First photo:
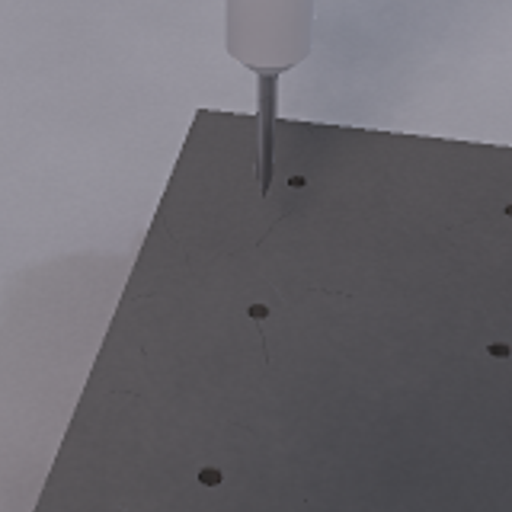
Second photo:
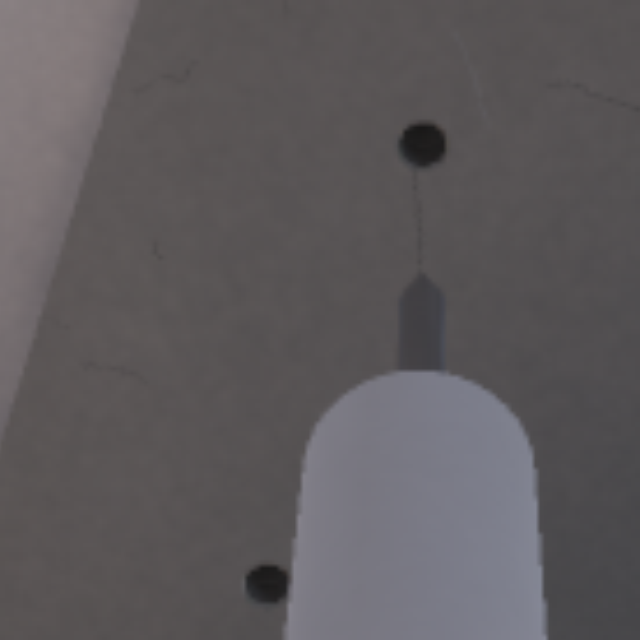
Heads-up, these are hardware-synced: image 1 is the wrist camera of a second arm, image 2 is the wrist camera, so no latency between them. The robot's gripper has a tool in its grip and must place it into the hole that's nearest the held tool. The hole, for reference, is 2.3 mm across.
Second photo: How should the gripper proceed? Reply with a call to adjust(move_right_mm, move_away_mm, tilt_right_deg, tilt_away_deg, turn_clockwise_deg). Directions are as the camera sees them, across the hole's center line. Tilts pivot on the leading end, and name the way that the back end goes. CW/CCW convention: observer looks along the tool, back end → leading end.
adjust(-0.1, -0.1, 0, 0, 0)

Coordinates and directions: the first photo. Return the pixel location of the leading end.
(263, 196)

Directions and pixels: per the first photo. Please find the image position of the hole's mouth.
(258, 311)

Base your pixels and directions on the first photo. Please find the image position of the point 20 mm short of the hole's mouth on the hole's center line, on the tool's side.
(264, 157)

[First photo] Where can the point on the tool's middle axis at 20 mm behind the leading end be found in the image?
(269, 26)

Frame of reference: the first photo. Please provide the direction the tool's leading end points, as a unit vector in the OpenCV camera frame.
[0.05, 0.84, 0.54]

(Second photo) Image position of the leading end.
(422, 276)

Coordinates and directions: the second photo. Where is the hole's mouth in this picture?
(422, 145)

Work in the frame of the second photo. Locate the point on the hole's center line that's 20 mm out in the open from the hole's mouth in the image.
(420, 320)

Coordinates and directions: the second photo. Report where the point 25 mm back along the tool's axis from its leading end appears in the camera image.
(417, 575)

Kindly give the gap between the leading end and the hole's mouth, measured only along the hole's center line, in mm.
15.3 mm

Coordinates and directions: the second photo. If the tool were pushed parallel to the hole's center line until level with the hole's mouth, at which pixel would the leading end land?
(424, 148)

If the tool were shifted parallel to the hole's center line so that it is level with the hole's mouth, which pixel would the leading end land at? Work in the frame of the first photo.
(259, 311)
